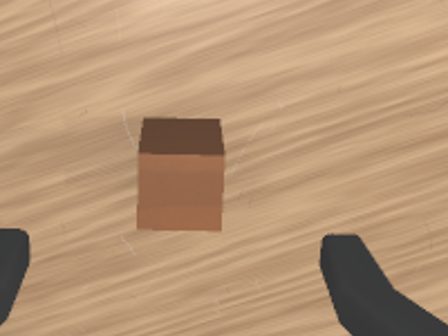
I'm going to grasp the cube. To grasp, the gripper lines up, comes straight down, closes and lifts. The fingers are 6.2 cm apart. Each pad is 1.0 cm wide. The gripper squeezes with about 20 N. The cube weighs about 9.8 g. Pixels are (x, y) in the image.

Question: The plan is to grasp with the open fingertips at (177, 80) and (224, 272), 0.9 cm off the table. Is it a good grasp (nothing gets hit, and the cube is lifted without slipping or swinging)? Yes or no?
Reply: Yes
